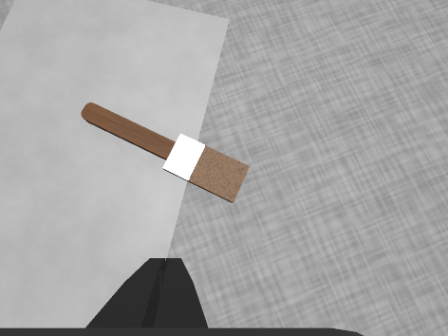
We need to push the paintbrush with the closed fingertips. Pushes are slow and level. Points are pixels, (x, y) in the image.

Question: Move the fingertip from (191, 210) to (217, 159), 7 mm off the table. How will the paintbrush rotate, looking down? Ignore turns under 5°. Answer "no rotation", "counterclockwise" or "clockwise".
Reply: counterclockwise
